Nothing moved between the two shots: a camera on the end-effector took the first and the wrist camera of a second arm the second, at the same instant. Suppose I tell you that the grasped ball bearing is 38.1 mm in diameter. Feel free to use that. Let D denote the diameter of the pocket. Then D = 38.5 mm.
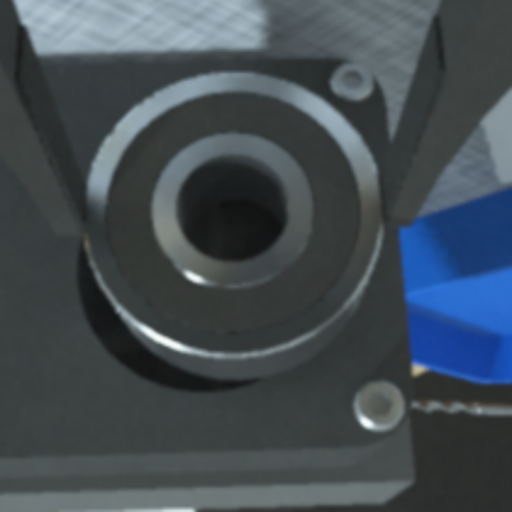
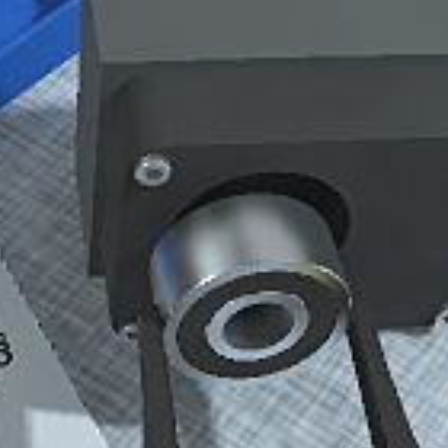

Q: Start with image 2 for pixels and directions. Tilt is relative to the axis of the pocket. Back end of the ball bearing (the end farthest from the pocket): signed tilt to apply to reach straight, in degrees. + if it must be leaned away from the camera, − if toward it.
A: 3°

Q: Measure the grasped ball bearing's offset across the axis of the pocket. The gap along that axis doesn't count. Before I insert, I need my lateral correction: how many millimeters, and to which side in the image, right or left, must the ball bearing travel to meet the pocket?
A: 4.7 mm, right

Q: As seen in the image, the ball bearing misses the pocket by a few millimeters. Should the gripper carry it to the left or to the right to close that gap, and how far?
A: To the right, 4.7 mm

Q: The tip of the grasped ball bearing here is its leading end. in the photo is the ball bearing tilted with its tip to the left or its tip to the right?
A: left

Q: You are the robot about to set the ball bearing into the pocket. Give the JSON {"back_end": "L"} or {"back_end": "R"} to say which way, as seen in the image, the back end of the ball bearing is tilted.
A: {"back_end": "R"}
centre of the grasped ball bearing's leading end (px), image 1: [237, 247]
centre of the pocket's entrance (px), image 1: [205, 264]
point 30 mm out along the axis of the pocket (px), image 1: [196, 182]
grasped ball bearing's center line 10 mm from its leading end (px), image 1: [234, 225]
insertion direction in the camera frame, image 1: [0.00, 0.37, 0.93]
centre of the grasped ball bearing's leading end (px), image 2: [241, 260]
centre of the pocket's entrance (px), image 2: [259, 235]
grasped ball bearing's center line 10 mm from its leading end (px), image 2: [250, 298]
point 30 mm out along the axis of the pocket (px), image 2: [284, 355]
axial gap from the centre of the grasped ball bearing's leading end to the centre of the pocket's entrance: 5.9 mm
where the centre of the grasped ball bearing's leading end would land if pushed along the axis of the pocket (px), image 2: [236, 238]
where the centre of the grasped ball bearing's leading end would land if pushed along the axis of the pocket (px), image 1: [237, 260]

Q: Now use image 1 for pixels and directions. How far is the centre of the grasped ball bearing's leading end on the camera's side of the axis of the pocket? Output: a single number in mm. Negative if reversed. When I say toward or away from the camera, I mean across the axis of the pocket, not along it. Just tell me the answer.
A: -0.3
